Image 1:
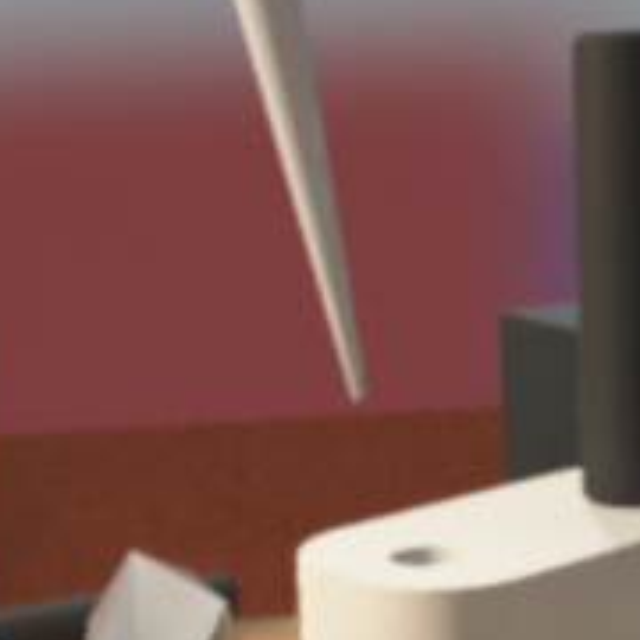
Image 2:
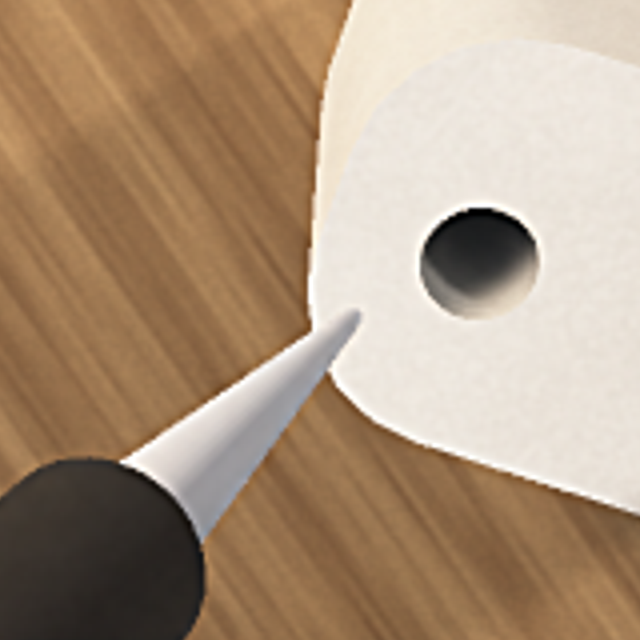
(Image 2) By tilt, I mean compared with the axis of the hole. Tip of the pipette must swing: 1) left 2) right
1
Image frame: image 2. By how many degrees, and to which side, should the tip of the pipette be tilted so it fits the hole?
14° to the left
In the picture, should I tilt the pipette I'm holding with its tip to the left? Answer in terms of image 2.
Yes
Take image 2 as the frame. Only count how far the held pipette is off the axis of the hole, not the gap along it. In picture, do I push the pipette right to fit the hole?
Yes
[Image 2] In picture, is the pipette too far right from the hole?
No
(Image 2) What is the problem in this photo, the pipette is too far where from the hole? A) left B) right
A
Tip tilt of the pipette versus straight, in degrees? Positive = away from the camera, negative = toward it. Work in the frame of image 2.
+3°
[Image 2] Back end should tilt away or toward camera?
away
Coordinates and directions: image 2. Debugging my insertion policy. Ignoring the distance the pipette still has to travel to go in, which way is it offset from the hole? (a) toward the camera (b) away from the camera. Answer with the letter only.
a
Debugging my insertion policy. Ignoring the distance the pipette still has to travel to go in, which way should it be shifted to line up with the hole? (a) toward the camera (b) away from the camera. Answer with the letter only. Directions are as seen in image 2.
b
